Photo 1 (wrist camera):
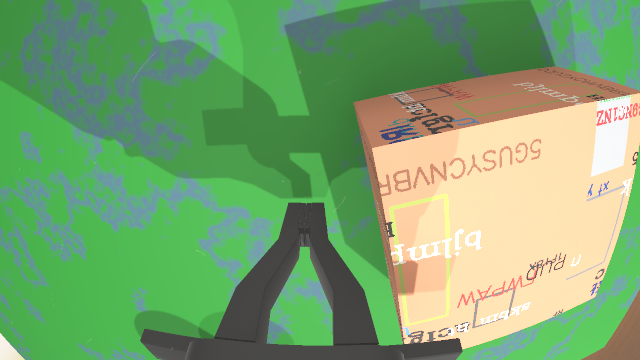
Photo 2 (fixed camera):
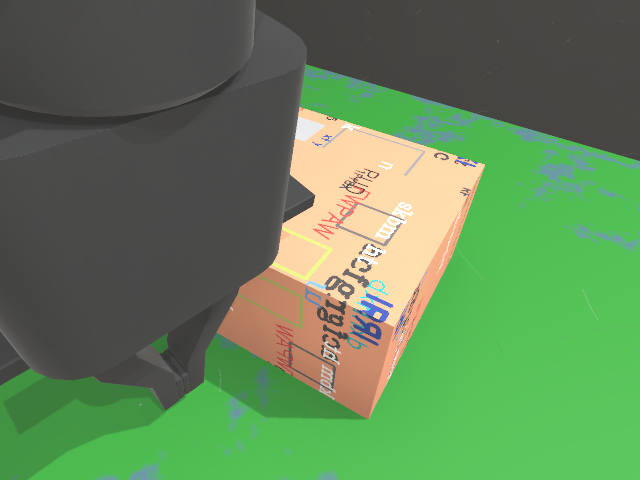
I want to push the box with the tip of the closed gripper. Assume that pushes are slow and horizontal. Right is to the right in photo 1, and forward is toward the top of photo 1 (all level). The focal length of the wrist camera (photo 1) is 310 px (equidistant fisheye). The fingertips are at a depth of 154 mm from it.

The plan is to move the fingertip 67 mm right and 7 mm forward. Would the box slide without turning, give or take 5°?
Yes
